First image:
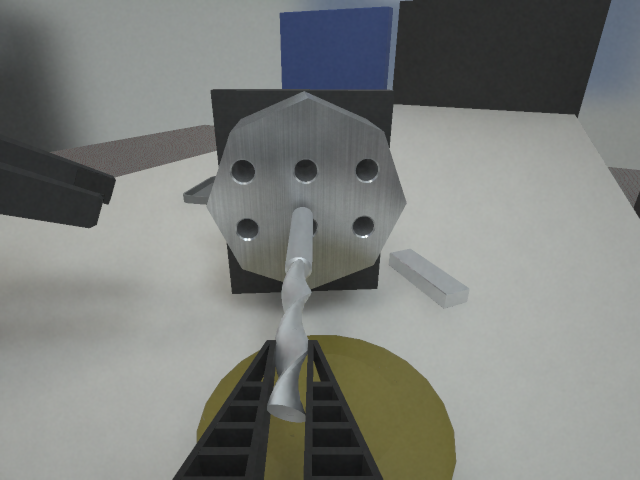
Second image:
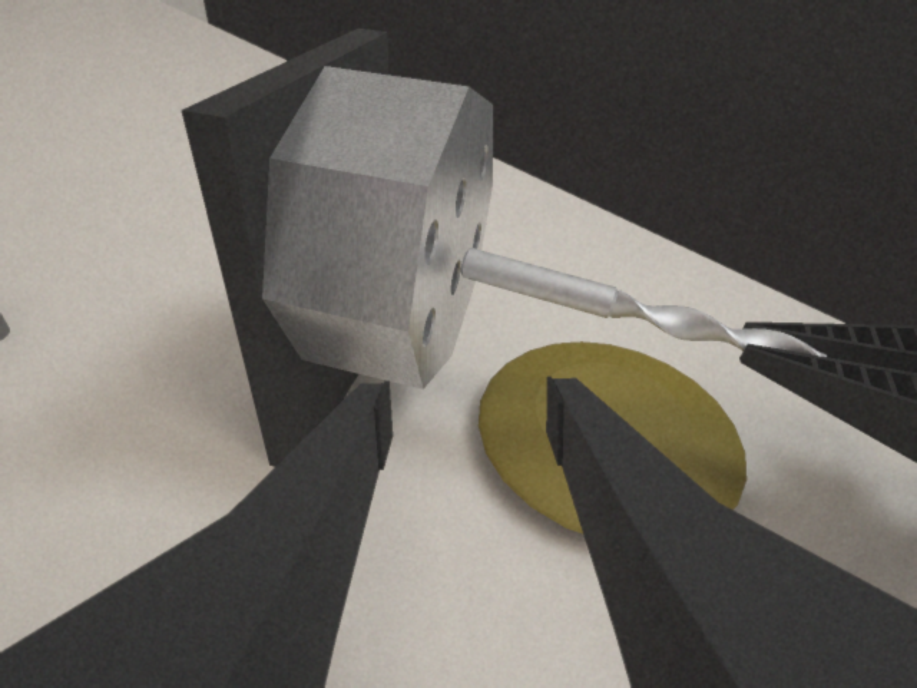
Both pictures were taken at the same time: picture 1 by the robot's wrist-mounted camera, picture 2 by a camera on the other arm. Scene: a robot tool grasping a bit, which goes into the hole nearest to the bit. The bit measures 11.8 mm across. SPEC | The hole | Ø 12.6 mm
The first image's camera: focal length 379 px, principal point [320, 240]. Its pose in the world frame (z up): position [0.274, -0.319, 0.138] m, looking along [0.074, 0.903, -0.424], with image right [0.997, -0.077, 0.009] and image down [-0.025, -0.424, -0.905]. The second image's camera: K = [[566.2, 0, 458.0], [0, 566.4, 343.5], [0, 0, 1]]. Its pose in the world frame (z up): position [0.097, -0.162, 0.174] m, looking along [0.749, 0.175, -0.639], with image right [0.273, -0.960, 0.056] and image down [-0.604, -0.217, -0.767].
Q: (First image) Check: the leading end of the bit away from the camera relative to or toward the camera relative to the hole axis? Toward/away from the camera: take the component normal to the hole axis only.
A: toward
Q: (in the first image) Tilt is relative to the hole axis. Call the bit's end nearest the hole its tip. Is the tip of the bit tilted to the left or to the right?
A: The tip is tilted to the right.
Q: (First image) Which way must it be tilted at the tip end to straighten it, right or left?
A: left
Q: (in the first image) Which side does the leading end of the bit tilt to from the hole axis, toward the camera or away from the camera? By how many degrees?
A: toward, 2°
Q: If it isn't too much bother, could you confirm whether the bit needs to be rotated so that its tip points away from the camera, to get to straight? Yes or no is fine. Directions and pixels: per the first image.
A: Yes
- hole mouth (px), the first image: [306, 228]
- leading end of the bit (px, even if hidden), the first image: [302, 215]
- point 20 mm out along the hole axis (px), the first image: [307, 242]
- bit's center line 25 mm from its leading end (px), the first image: [301, 235]
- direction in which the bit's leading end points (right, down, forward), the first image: [-0.01, -0.46, 0.89]
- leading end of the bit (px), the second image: [465, 262]
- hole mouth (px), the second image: [455, 277]
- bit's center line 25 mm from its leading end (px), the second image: [527, 279]
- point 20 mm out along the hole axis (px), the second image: [504, 287]
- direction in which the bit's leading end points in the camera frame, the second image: [-0.94, -0.29, 0.20]
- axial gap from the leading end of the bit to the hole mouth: 4 mm
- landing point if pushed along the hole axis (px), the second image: [455, 260]
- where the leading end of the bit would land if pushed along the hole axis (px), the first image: [302, 213]
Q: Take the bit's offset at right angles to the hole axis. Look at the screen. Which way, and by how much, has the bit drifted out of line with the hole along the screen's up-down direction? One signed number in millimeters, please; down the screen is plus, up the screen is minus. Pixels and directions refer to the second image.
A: -7 mm
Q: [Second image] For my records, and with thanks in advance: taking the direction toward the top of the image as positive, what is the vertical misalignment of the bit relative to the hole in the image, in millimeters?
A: +7 mm
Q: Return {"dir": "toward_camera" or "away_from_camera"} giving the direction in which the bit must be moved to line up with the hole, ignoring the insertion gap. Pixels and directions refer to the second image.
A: {"dir": "away_from_camera"}
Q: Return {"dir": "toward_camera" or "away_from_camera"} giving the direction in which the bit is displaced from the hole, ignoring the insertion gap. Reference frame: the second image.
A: {"dir": "toward_camera"}
